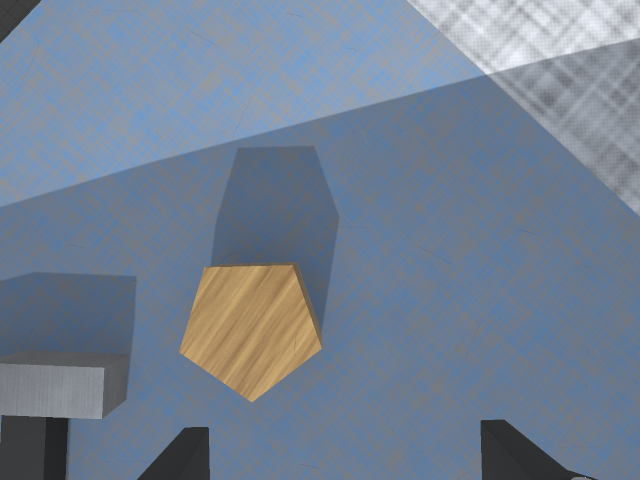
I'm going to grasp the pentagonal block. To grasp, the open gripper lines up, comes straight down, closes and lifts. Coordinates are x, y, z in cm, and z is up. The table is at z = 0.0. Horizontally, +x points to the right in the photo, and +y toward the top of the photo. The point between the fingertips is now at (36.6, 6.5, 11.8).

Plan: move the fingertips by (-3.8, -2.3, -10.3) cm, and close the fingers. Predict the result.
It slips out as the fingers close.

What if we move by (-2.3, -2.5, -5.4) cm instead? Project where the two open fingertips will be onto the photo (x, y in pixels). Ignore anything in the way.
(187, 459) and (367, 455)

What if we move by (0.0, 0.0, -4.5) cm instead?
(242, 403) and (433, 398)

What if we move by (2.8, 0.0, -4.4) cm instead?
(319, 405) and (511, 400)

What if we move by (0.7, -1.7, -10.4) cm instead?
(278, 392) and (415, 389)

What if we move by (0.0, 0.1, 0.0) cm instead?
(208, 466) and (480, 459)

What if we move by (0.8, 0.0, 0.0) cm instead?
(239, 471) and (510, 464)

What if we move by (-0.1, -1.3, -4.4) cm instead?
(239, 439) and (430, 434)
